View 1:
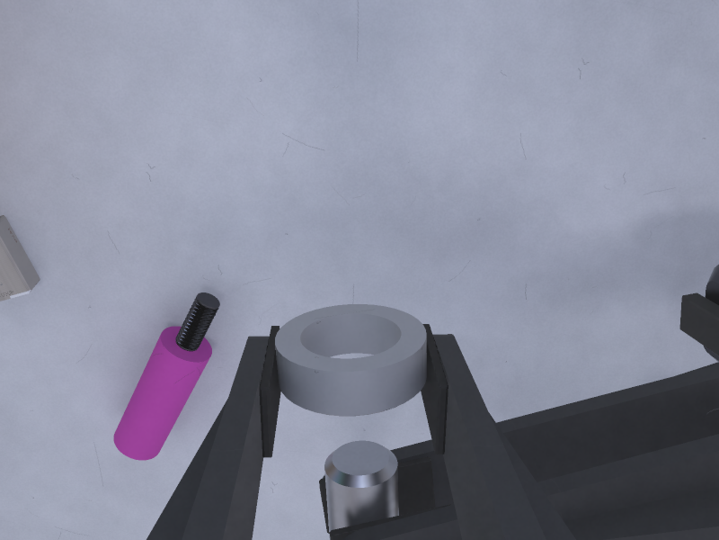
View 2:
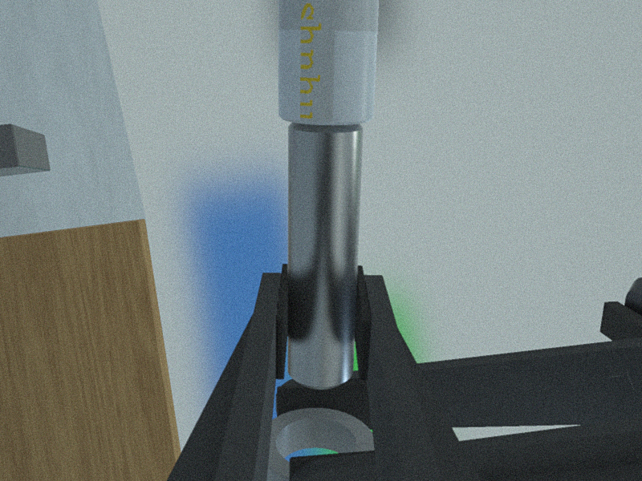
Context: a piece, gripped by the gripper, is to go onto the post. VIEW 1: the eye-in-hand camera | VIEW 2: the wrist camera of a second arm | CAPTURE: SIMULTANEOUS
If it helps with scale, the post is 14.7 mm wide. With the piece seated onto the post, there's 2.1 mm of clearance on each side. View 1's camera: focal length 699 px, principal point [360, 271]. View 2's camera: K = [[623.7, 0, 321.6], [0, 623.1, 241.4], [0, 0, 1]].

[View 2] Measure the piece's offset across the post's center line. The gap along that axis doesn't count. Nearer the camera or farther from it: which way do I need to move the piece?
Nearer the camera.
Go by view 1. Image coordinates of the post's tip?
[360, 457]
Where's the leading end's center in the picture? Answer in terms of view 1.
[352, 376]
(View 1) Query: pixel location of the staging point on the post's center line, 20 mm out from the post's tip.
[356, 368]
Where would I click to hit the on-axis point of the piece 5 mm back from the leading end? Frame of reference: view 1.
[351, 353]
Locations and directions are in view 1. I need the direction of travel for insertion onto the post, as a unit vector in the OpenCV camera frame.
[0.04, 0.93, 0.36]
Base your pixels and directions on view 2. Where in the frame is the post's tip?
[320, 375]
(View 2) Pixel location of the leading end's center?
[316, 441]
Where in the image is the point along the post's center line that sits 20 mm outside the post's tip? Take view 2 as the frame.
[318, 450]
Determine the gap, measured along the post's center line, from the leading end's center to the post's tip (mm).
18
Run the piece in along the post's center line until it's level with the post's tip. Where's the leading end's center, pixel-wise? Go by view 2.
[317, 373]
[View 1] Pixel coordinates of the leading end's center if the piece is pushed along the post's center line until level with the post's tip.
[356, 456]
